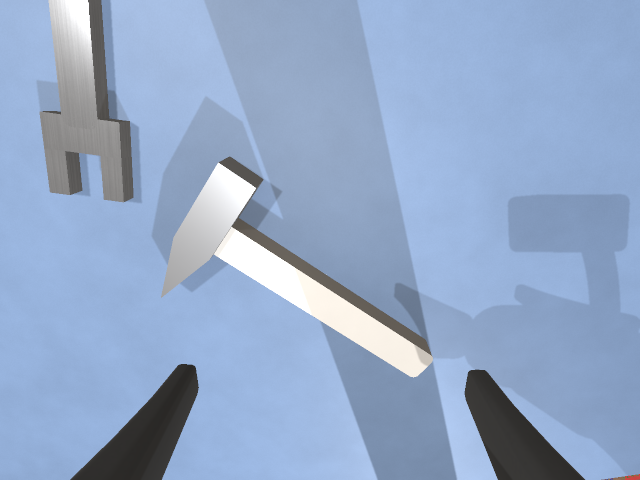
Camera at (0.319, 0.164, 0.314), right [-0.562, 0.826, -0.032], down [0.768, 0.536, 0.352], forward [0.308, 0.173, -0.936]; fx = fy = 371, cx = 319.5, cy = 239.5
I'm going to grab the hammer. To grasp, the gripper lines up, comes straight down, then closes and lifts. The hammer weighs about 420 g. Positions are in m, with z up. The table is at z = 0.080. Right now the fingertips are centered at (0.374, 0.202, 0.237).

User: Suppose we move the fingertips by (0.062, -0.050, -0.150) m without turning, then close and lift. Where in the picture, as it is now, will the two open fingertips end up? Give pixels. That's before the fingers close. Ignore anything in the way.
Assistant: (165, 245) and (268, 246)

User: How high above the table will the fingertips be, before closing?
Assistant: 0.007 m

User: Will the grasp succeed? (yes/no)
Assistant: no
